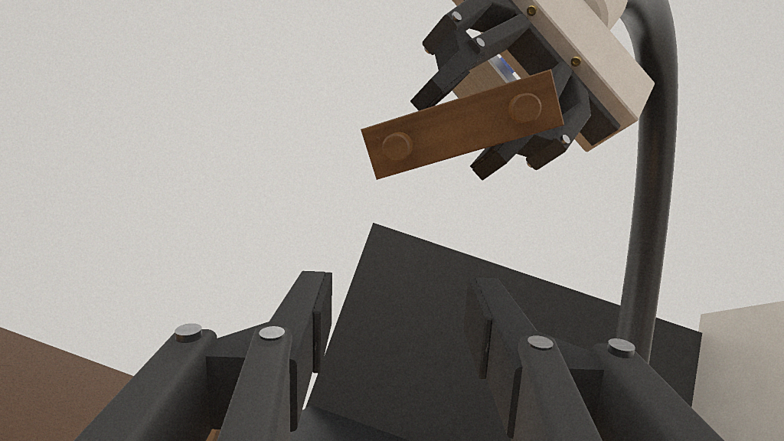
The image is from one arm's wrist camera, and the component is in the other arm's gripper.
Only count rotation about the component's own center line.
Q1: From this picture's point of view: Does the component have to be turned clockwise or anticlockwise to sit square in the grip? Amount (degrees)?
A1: Anticlockwise, 26 deg
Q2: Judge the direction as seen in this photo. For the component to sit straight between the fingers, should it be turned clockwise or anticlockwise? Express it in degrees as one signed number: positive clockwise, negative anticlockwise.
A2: -26
